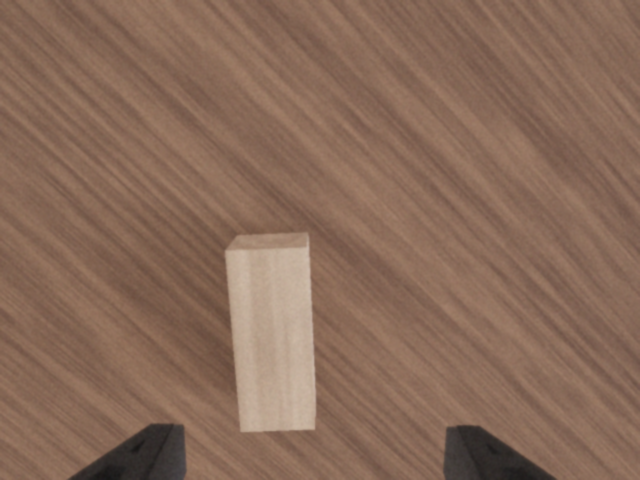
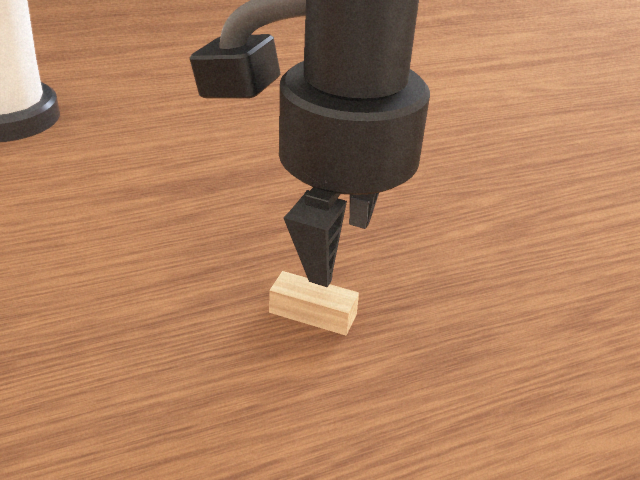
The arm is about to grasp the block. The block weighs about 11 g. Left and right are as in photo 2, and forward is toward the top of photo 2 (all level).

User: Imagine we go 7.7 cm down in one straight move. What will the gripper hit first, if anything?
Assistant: The table
